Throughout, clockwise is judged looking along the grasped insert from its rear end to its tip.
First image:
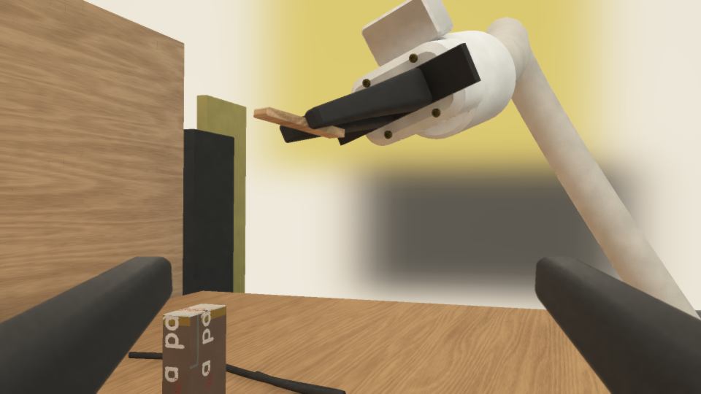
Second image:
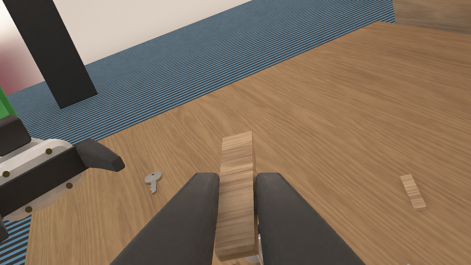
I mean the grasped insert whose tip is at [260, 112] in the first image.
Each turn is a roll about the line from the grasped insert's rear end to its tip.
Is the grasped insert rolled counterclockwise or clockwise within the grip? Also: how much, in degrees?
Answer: counterclockwise, 17°

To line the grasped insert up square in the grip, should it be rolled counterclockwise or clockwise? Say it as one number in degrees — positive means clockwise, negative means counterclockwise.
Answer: 17
